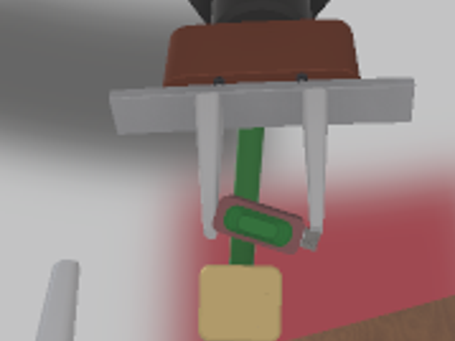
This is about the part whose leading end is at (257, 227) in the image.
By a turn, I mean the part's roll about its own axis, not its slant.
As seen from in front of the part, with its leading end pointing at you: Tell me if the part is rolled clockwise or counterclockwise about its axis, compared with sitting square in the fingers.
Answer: clockwise
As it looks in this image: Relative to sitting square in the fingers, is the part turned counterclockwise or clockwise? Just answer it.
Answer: clockwise
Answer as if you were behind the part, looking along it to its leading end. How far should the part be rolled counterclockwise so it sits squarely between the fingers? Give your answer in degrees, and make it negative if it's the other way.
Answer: -20
